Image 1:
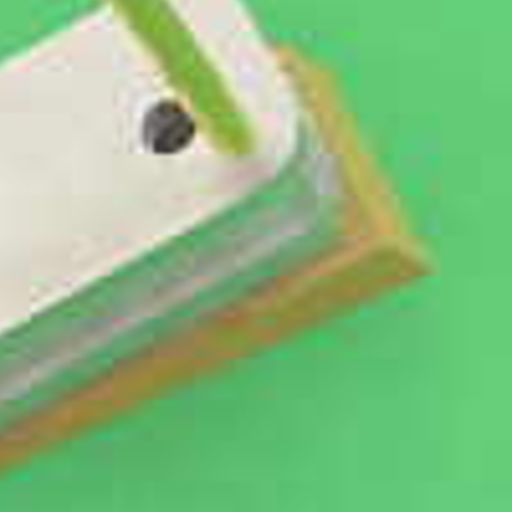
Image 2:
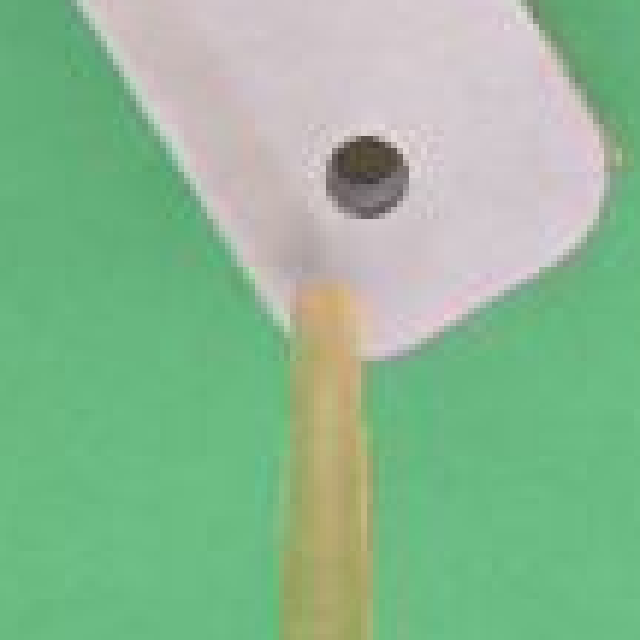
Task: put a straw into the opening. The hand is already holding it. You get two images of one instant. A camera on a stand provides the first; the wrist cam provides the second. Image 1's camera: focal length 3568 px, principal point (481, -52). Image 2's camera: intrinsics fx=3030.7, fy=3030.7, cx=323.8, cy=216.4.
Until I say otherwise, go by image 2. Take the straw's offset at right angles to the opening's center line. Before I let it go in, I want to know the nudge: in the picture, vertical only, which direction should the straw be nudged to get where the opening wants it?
Up
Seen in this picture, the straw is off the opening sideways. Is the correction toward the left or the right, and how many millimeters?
Toward the right, 3.8 mm
